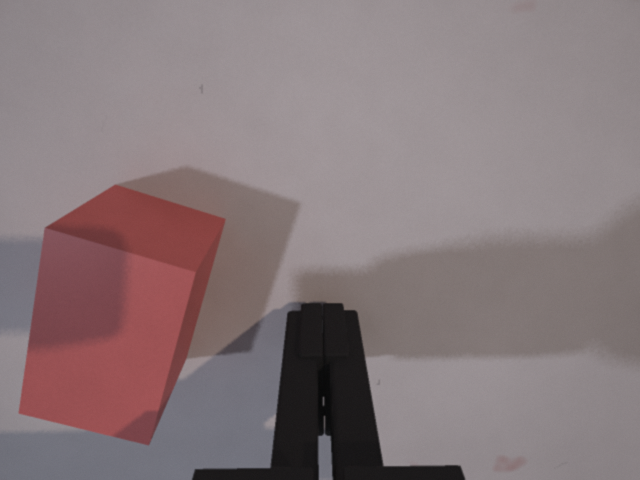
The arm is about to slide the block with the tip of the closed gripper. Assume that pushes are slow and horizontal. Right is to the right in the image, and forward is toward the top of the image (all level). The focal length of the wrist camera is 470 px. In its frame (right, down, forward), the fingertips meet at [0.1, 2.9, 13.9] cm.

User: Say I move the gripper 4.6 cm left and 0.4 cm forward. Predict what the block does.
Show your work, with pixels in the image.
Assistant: The push goes from [322, 339] to [166, 327].
In the image, it goes mostly left.
The center of mass is at [131, 307]. Projected to the push's height, it's at [145, 289].
The push's line passes below the center of mass.
Pushing left, below the center of mass, turns it clockwise.
Answer: It slides, and turns clockwise by about 15° (seen from above).
